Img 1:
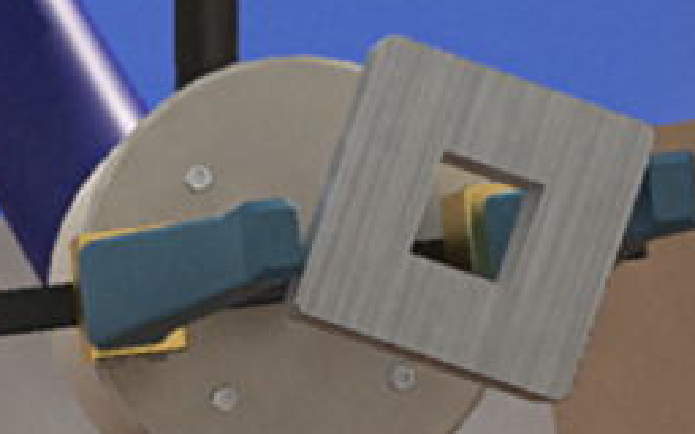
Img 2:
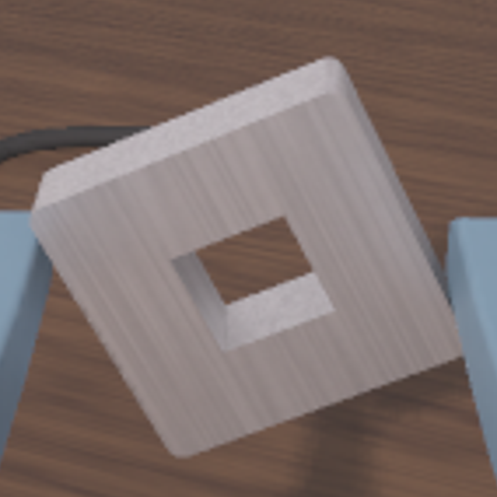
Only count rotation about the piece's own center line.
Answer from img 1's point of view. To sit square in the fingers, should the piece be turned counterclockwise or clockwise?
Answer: counterclockwise
